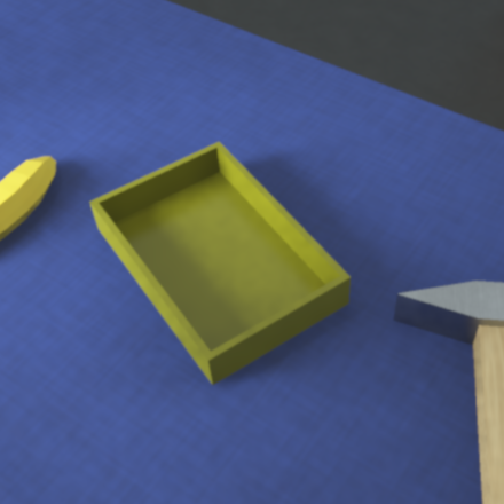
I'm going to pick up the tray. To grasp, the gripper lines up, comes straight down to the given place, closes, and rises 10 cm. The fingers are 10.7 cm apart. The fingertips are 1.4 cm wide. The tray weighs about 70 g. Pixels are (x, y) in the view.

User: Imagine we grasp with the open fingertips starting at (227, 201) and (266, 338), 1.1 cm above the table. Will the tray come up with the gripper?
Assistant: No.
